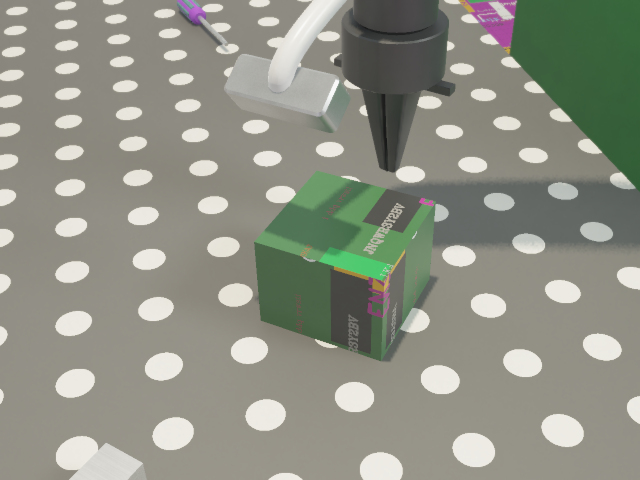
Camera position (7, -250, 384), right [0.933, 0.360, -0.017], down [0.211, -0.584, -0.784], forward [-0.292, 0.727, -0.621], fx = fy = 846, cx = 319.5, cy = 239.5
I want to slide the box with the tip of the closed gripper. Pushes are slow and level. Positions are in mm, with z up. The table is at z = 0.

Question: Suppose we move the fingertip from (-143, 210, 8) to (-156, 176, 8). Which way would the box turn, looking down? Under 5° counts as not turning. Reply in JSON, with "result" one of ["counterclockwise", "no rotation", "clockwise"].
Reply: {"result": "counterclockwise"}
